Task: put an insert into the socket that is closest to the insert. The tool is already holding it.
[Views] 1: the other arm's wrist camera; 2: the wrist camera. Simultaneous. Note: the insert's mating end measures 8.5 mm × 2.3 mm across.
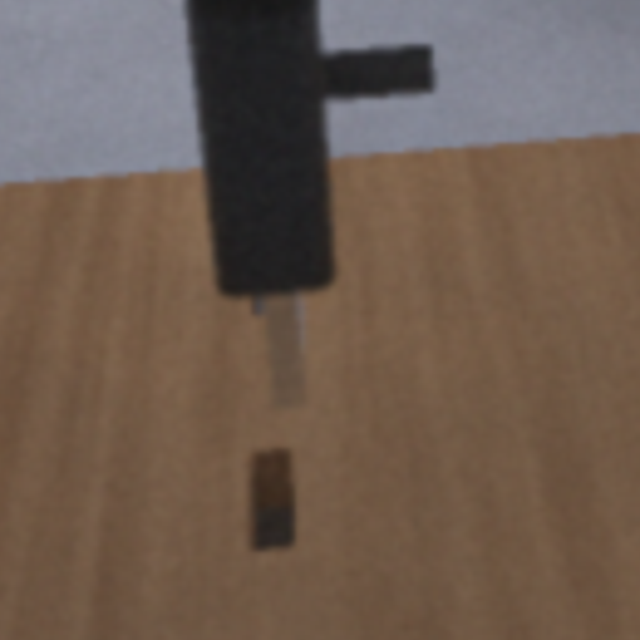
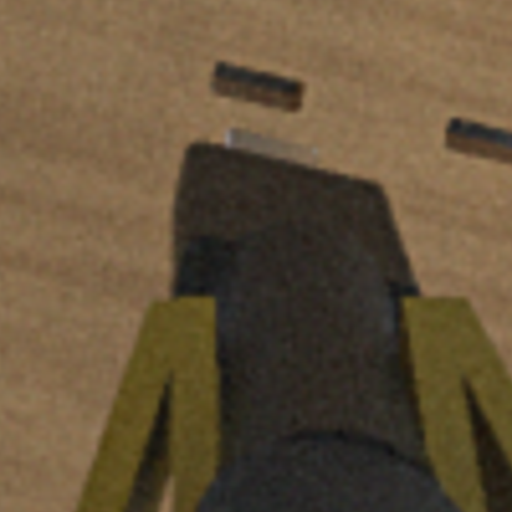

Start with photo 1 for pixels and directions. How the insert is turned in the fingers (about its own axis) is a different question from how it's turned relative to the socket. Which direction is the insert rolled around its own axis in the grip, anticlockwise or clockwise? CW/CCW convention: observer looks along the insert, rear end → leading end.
clockwise

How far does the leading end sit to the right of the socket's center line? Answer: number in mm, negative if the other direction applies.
2.1

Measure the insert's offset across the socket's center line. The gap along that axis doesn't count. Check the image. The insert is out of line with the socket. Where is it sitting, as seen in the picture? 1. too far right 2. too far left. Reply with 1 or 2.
1

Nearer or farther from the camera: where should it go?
nearer

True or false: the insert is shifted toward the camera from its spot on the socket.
False
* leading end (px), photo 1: (289, 366)
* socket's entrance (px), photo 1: (271, 497)
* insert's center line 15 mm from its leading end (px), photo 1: (274, 197)
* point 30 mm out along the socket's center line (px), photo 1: (240, 166)
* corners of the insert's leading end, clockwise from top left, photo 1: (273, 329), (303, 326), (305, 406), (274, 409)
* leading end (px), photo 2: (270, 148)
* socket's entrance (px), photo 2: (257, 87)
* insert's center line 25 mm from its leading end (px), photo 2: (288, 258)
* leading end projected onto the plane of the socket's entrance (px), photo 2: (263, 110)
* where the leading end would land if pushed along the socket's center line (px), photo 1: (299, 483)
